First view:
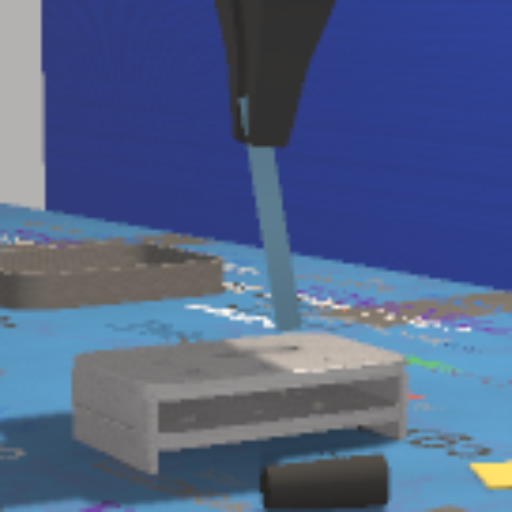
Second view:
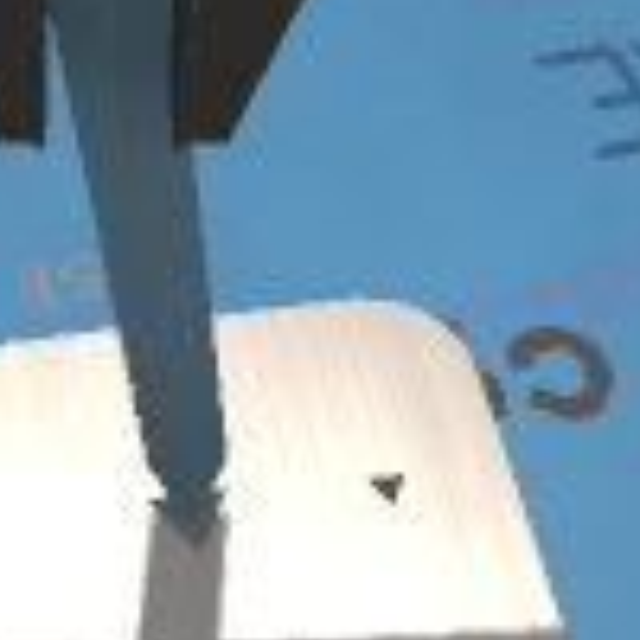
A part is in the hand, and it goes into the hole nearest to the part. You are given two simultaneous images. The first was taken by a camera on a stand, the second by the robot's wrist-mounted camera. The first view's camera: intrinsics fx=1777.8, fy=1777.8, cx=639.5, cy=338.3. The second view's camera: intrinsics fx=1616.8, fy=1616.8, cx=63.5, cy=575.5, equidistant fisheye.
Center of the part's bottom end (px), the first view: (291, 329)
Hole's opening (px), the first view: (293, 349)
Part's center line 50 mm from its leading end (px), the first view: (267, 186)
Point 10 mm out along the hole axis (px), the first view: (293, 320)
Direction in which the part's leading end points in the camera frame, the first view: [0.13, 0.98, 0.16]
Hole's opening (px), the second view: (191, 513)
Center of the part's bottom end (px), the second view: (188, 484)
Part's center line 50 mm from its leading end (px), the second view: (142, 205)
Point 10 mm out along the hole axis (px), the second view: (193, 461)
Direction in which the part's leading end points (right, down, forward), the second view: [0.14, 0.39, 0.91]
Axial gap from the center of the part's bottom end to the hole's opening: 6.8 mm
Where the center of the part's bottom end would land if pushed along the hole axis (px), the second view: (187, 519)
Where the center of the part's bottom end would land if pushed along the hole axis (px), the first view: (291, 348)

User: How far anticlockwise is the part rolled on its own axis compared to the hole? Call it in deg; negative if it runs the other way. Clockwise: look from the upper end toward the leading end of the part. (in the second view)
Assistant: -8

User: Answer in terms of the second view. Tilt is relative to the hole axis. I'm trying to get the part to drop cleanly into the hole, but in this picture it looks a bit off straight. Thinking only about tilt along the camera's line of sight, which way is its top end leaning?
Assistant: Toward the camera

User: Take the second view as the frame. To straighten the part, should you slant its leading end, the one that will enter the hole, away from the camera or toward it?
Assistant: toward

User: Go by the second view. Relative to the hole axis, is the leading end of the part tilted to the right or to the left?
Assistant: Right

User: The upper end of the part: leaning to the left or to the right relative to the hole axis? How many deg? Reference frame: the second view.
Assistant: Left, 5 degrees
